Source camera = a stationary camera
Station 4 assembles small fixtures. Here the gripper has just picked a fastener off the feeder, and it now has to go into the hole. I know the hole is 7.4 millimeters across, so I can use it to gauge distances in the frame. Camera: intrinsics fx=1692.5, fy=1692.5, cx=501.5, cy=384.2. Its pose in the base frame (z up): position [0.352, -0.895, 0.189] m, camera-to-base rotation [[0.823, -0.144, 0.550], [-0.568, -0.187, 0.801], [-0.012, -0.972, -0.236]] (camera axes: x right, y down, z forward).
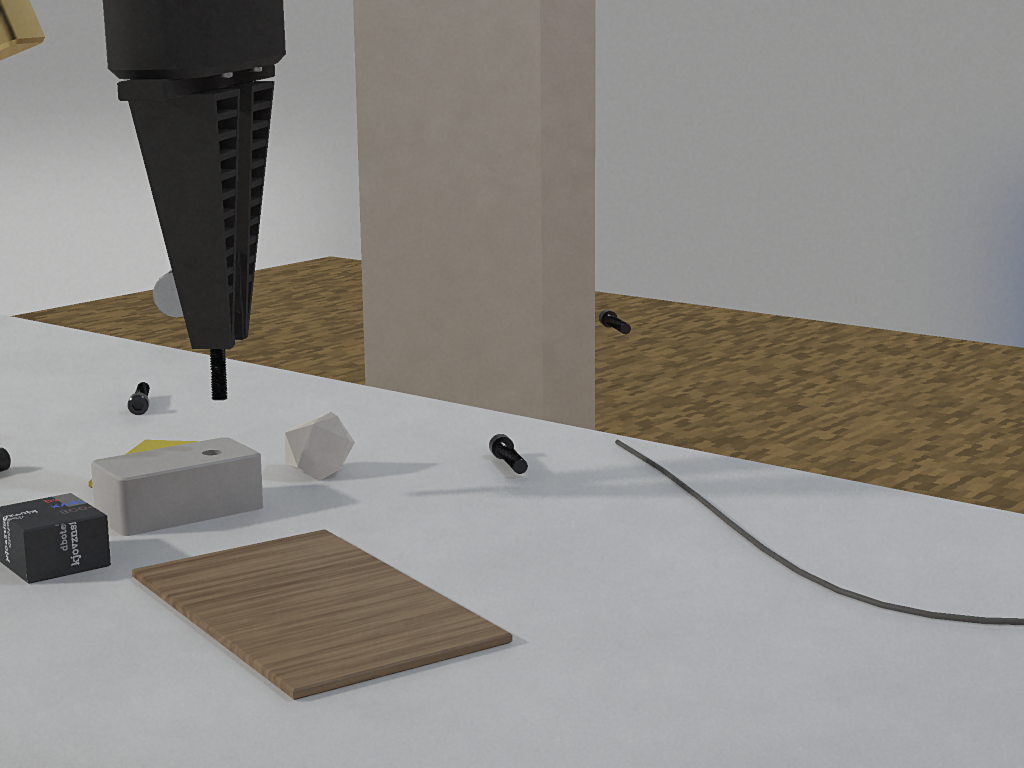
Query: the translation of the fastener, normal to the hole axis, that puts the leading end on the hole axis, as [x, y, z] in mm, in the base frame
[-4.2, -0.3, 0.0]

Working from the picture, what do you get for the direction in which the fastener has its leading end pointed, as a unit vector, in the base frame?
[-0.01, 0.01, -1.00]

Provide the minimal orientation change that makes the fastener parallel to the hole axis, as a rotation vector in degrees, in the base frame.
[0, 0, 0]
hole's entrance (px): (212, 452)
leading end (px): (219, 398)
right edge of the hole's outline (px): (222, 451)
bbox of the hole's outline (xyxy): [201, 449, 222, 455]
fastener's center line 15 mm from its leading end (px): (217, 358)
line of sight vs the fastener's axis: 76°
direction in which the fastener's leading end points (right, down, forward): [0.00, 0.97, 0.24]
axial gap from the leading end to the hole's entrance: 19.5 mm
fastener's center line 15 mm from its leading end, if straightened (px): (217, 358)
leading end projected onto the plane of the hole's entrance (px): (222, 450)
